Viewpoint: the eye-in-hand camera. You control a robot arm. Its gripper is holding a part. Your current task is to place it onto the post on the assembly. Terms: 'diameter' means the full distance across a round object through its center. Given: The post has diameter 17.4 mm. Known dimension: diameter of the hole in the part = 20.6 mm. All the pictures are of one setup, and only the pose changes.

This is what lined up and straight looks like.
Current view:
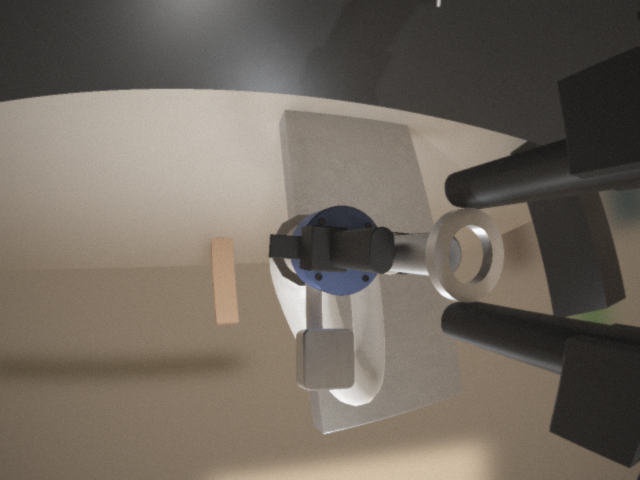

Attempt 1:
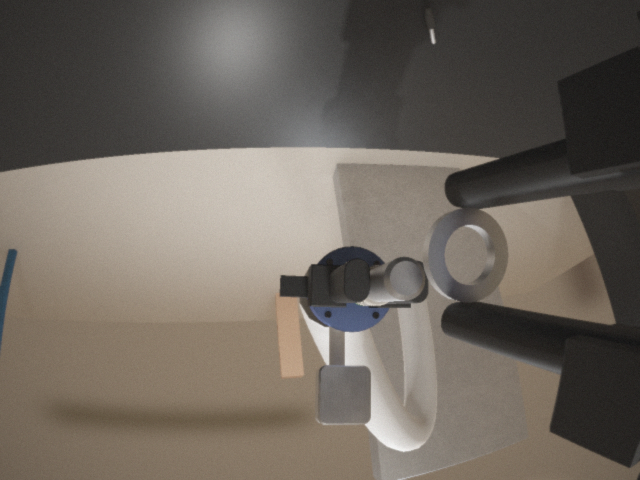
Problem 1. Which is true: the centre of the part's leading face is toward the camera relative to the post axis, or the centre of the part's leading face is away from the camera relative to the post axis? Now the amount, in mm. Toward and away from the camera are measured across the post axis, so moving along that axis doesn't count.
away, 17.6 mm
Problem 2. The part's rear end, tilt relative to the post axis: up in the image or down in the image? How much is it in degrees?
down, 8 deg
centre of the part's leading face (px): (463, 255)
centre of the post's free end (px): (406, 278)
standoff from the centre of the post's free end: 17.0 mm

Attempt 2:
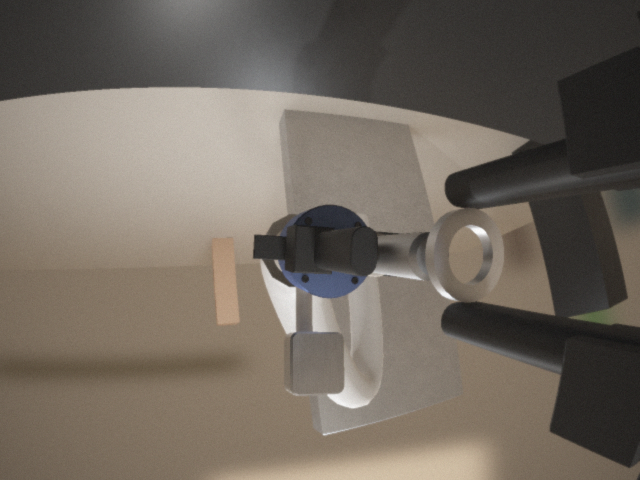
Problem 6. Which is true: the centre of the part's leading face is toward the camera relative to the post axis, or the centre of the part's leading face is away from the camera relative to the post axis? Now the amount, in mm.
away, 11.0 mm
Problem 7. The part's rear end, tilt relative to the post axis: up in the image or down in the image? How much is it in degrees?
0 deg
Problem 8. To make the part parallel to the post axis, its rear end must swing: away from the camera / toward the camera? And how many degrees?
0 deg
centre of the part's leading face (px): (462, 254)
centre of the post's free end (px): (432, 256)
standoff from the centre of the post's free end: 3.1 mm

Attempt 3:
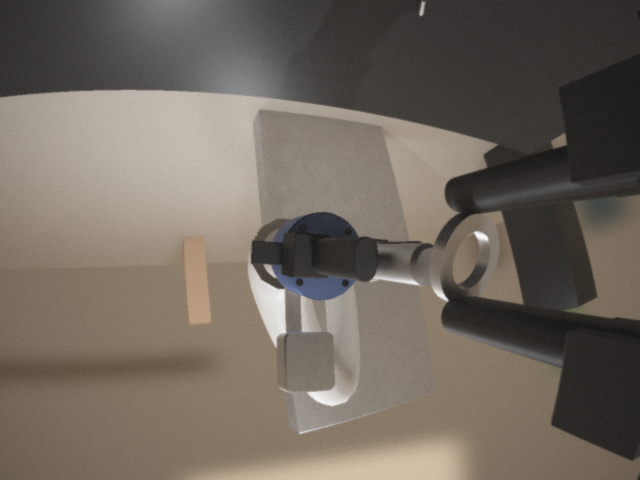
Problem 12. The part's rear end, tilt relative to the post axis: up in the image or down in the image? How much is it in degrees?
down, 13 deg
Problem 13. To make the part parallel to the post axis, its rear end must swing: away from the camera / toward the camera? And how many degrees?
toward, 7 deg
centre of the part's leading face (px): (461, 256)
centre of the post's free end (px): (430, 264)
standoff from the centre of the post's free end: 18.1 mm

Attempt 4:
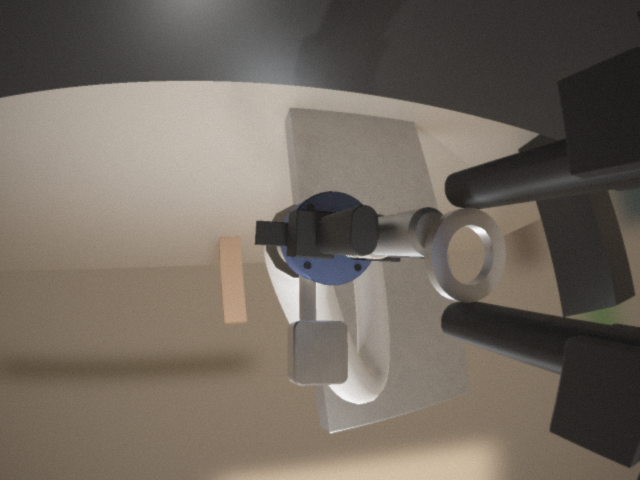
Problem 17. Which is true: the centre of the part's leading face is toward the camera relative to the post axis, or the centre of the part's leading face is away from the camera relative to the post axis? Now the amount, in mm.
away, 12.3 mm
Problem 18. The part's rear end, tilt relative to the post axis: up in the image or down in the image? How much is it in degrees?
0 deg
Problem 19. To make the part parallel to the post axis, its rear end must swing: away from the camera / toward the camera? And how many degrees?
away, 3 deg
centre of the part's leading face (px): (462, 254)
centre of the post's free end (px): (432, 231)
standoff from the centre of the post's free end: 0.9 mm

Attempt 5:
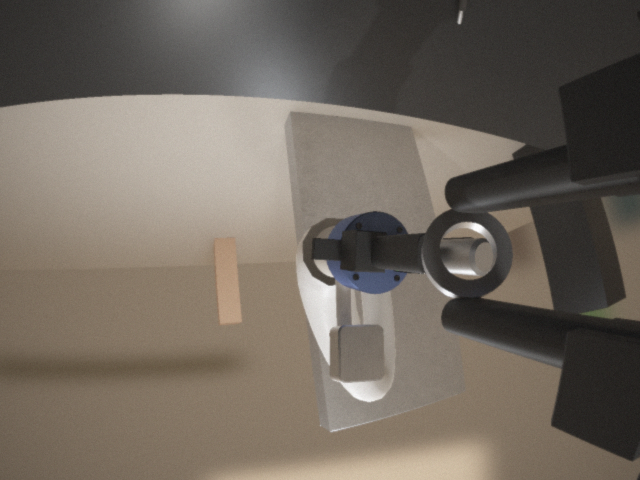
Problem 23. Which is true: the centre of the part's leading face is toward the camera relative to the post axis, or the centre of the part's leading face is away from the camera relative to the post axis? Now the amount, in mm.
toward, 29.3 mm
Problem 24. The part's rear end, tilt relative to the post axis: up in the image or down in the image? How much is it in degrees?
up, 17 deg
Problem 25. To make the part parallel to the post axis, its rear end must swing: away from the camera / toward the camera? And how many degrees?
away, 29 deg
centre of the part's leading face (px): (465, 254)
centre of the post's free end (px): (485, 257)
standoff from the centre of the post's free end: 20.4 mm

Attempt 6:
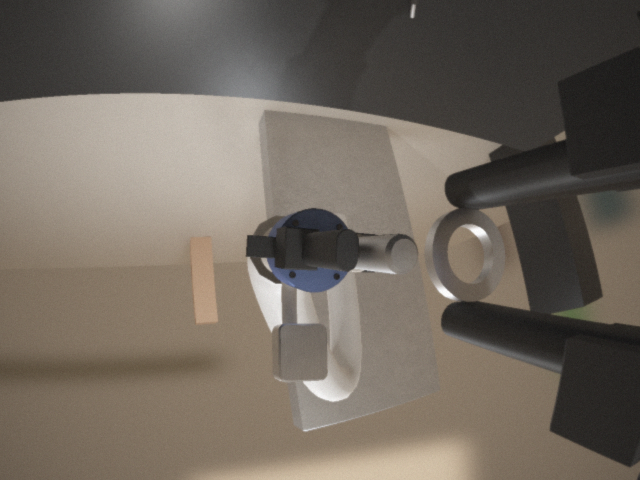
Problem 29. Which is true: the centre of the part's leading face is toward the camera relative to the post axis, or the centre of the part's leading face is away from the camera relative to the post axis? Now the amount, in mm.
away, 5.0 mm
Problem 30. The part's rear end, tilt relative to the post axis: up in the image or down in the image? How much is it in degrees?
up, 6 deg
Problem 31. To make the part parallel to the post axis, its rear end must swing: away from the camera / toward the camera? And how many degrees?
away, 7 deg
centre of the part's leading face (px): (462, 255)
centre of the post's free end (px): (404, 254)
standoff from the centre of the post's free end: 30.9 mm
